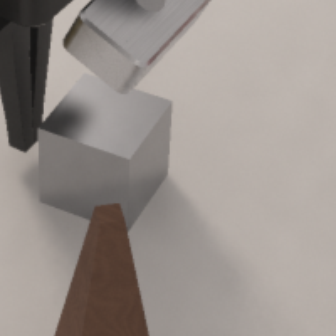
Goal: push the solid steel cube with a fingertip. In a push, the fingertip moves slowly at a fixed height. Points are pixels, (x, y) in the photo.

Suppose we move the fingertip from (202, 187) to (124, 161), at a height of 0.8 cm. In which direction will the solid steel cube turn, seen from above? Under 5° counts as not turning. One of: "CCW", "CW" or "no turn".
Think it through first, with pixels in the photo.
In the photo, it goes mostly left.
The center of mass is at (105, 152). Projected to the push's height, it's at (104, 176).
The push's line passes above the center of mass.
Pushing left, above the center of mass, turns it counterclockwise.
Answer: CCW
